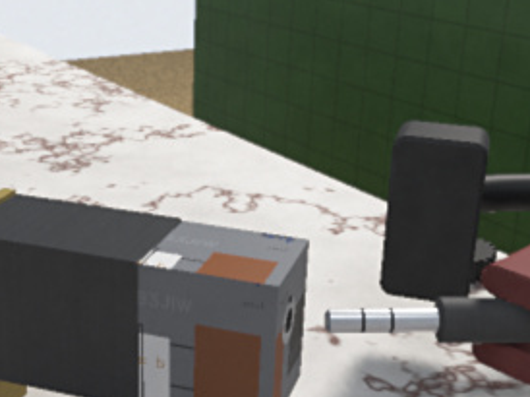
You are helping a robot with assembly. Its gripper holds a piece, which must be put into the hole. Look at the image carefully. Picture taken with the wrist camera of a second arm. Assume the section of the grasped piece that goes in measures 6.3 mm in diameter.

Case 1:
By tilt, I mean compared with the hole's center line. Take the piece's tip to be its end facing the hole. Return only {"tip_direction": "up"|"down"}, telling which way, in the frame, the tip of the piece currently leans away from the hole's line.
{"tip_direction": "down"}

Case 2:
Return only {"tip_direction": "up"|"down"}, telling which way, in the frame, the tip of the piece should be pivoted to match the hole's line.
{"tip_direction": "up"}

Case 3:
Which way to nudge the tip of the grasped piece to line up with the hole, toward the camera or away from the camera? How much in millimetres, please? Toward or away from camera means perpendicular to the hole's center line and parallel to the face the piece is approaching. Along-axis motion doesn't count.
Unclear from this view: somewhere between 11.0 mm toward and 0.0 mm. I'd look again from closer, or from another side.

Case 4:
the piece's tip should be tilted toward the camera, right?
no

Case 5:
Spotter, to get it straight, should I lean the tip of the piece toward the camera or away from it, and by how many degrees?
Away from the camera, 18°
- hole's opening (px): x=288, y=320
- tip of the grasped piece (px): x=325, y=320
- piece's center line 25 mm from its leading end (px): x=420, y=320
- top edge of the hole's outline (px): x=290, y=307
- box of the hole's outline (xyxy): [285, 307, 292, 334]
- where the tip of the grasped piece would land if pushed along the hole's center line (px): x=291, y=314
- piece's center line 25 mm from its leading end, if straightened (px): x=422, y=337
